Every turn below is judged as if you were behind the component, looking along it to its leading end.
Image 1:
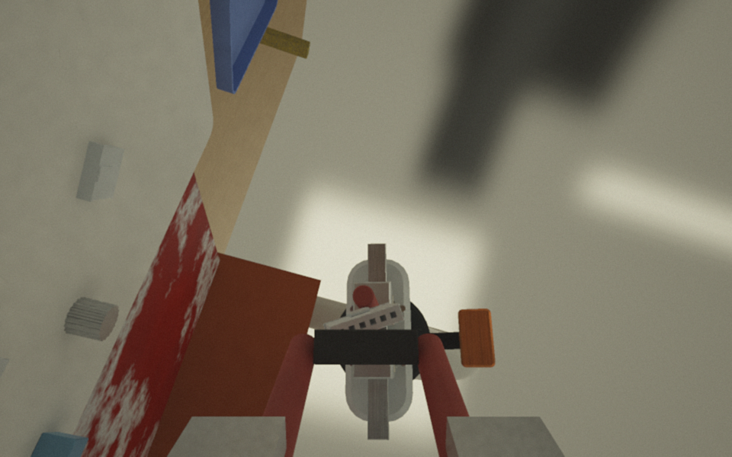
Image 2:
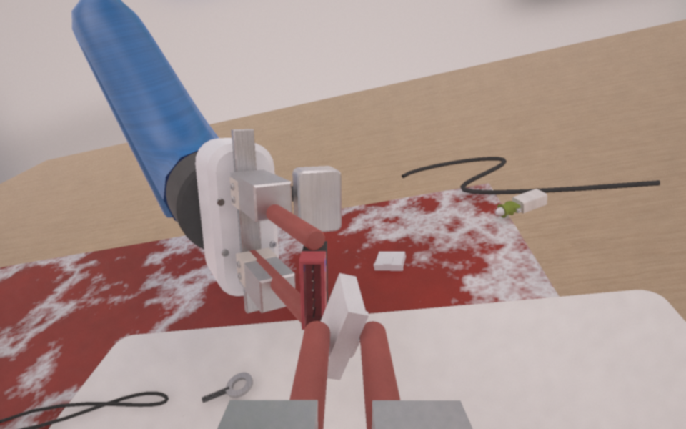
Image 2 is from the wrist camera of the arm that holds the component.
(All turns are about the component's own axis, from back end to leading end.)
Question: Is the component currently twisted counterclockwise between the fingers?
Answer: No

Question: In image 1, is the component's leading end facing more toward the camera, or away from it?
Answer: Toward
